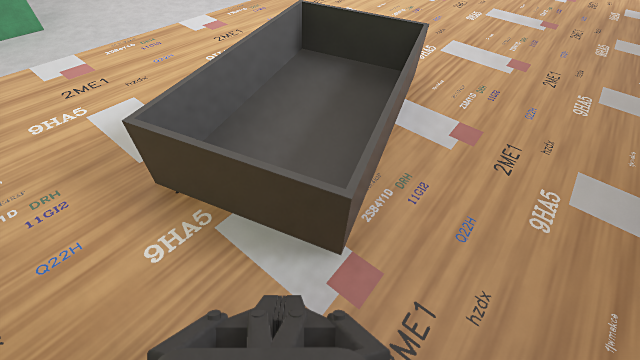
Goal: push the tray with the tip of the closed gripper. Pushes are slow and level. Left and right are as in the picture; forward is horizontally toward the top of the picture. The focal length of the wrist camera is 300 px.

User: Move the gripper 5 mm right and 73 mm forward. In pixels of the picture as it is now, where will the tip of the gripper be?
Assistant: [301, 187]

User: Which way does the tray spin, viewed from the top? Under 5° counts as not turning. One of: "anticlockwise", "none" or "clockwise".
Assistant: none

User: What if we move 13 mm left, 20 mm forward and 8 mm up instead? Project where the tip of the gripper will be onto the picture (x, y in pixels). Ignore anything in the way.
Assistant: [255, 264]

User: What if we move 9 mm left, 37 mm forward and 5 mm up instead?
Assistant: [270, 236]

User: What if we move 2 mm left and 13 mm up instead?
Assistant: [274, 306]
